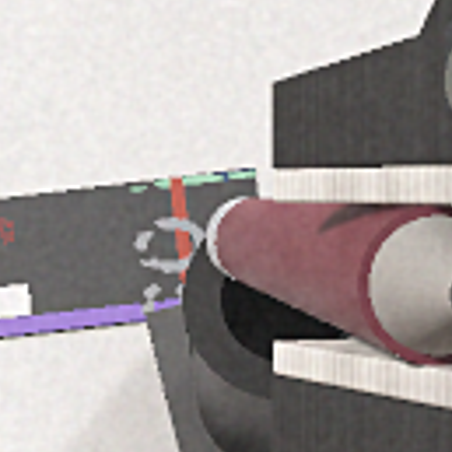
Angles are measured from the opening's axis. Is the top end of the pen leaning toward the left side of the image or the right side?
Right side
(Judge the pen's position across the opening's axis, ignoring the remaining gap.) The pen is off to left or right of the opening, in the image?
Left
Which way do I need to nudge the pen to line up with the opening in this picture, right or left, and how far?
Right, 5.1 mm
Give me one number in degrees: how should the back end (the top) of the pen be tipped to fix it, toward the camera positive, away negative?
-19.1°
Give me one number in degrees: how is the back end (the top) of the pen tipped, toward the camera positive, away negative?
+19.1°
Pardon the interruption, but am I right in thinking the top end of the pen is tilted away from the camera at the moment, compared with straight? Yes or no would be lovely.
No
